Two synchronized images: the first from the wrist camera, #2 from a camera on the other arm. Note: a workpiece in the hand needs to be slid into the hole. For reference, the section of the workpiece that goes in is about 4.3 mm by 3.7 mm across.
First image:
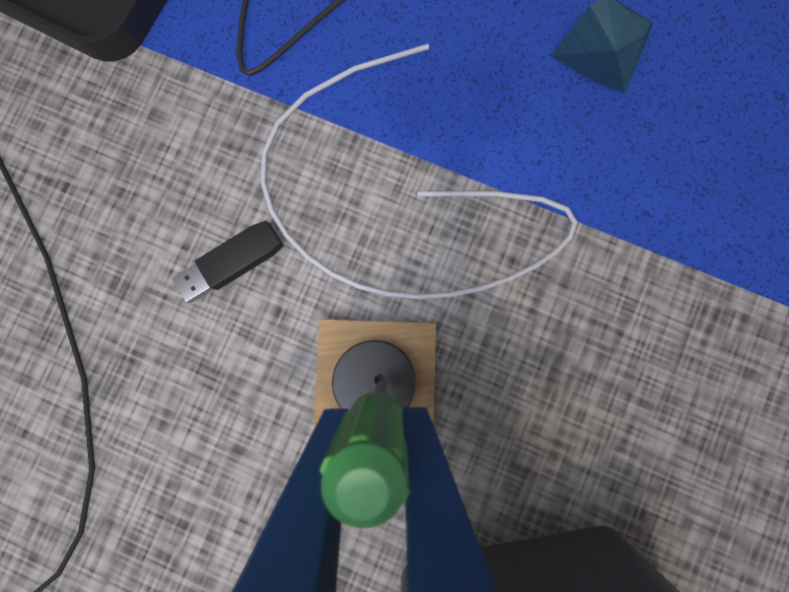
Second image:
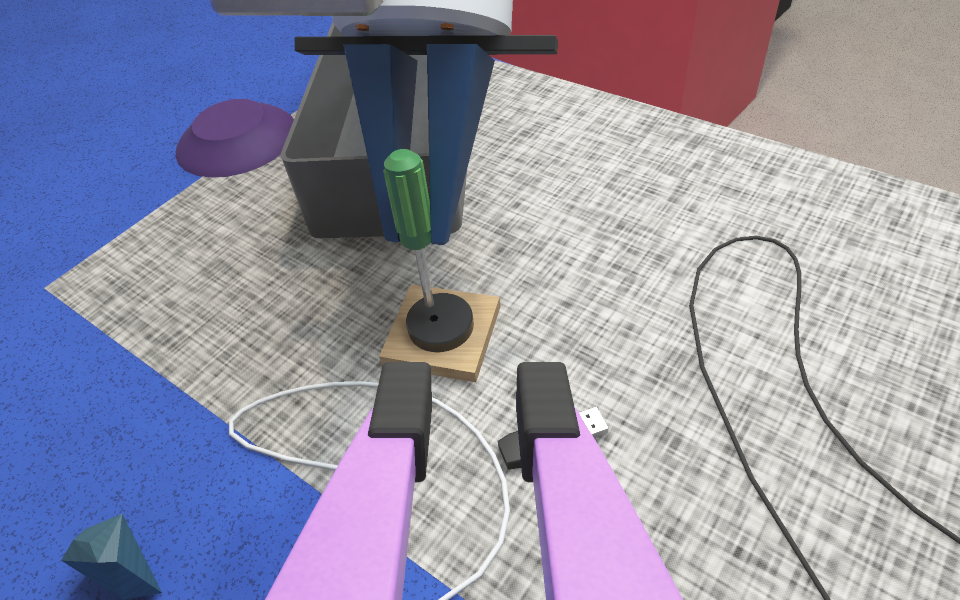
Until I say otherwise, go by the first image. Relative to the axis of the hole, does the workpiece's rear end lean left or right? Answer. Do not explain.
Right

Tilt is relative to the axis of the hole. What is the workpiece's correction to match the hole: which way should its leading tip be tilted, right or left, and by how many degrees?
Right, 2 degrees

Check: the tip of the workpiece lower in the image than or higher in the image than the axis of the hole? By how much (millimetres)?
Lower, 1.5 mm

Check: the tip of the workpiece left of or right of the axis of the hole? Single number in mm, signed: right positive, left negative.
1.3

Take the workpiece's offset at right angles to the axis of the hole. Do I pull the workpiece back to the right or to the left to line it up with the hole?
left

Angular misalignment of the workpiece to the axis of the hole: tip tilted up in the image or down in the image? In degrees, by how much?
Up, 6°
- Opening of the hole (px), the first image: (379, 379)
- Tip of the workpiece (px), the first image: (381, 386)
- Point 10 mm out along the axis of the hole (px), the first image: (377, 382)
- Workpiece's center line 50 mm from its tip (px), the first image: (373, 432)
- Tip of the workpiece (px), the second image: (429, 304)
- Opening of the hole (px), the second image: (433, 318)
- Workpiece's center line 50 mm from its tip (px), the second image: (413, 219)
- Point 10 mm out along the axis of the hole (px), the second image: (430, 304)
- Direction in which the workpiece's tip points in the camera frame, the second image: [0.10, 0.73, 0.68]
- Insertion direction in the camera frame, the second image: [0.09, 0.65, 0.75]
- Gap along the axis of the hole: 7.8 mm
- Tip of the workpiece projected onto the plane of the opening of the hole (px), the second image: (432, 315)
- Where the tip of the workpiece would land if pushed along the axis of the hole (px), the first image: (383, 383)

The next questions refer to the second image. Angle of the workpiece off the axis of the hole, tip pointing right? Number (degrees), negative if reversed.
-1

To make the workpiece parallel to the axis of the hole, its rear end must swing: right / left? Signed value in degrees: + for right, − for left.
-1

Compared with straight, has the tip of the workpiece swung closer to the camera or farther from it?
closer

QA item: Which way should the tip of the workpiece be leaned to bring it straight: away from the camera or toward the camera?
The tip should be leaned 6° away from the camera.
